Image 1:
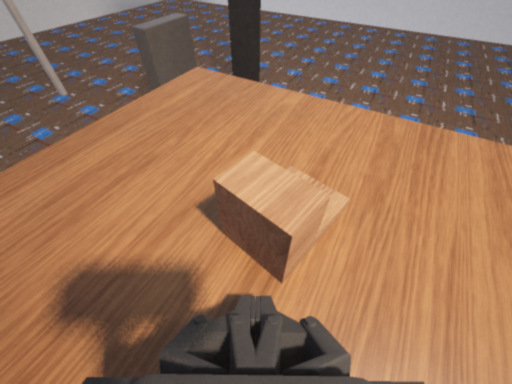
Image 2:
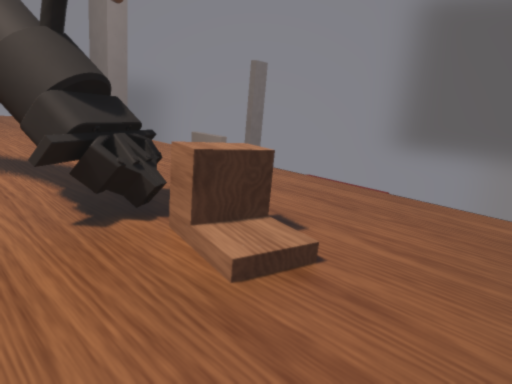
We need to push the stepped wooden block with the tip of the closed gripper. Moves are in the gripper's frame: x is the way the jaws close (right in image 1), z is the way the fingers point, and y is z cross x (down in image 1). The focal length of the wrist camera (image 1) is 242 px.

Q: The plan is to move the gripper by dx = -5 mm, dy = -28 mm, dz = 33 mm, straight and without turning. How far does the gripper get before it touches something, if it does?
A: About 25 mm
